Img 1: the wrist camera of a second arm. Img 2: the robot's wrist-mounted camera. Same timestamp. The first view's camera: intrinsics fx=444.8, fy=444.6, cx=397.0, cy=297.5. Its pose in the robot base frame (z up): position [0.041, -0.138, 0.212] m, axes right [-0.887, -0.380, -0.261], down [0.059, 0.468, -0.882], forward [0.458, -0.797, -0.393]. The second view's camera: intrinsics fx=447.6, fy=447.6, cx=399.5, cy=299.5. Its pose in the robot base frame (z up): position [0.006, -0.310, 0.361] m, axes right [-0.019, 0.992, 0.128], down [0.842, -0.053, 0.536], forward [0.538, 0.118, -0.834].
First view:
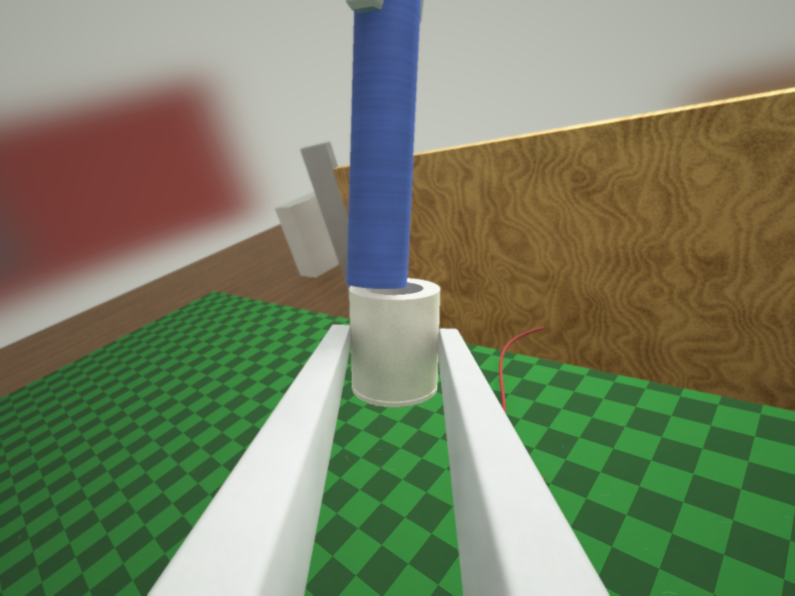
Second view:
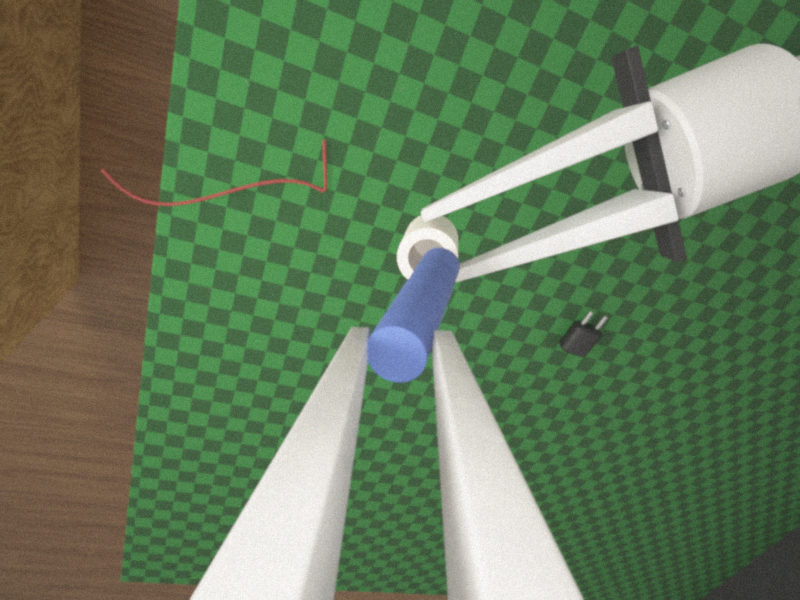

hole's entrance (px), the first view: (394, 287)
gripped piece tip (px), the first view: (376, 284)
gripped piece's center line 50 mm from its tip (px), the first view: (382, 133)
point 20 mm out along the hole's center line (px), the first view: (394, 231)
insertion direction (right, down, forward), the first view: [0.00, 0.97, 0.26]
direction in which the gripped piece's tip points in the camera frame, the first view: [-0.05, 0.99, 0.16]
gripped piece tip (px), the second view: (440, 266)
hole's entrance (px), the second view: (427, 258)
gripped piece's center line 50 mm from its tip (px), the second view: (422, 301)
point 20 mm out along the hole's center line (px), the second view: (424, 269)
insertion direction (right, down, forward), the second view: [0.12, -0.38, 0.92]
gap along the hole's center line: 2.3 mm
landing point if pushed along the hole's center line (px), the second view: (440, 265)
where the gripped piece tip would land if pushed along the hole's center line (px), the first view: (376, 291)

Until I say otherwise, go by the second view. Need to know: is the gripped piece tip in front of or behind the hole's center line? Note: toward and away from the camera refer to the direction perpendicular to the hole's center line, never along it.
behind

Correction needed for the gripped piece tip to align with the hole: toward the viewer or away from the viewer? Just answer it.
toward

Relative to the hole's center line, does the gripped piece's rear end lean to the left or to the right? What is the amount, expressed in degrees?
left, 6°

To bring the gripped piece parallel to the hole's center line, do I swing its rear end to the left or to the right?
right

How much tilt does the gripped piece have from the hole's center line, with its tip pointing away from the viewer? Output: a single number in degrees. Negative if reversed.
-1

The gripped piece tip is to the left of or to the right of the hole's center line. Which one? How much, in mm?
right, 7.4 mm

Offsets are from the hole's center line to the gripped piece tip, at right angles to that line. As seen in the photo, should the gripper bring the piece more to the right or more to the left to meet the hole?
It should bring it more to the left.

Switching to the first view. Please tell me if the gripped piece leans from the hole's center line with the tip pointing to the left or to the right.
left

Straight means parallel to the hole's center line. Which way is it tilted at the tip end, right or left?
left

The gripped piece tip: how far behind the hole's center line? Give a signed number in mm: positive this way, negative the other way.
-4.8
